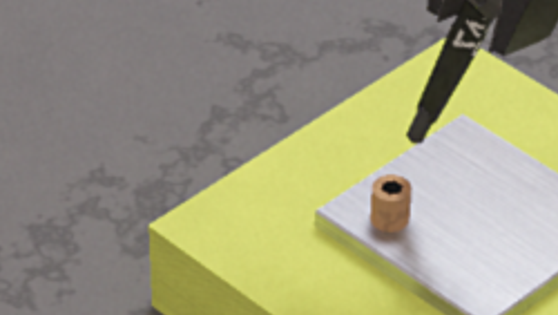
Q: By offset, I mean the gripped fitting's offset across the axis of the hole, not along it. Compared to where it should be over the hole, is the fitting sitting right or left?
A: right
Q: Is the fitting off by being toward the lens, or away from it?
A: Away from the lens, 7 mm.
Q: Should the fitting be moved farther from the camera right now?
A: No
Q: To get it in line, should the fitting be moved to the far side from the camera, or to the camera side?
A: To the camera side, 7 mm.
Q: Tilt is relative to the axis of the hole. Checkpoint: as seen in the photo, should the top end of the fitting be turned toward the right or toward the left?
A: left
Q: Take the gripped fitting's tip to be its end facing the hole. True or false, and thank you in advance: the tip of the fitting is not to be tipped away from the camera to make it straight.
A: True
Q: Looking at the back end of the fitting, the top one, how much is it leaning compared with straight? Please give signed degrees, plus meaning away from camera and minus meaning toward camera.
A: -13°
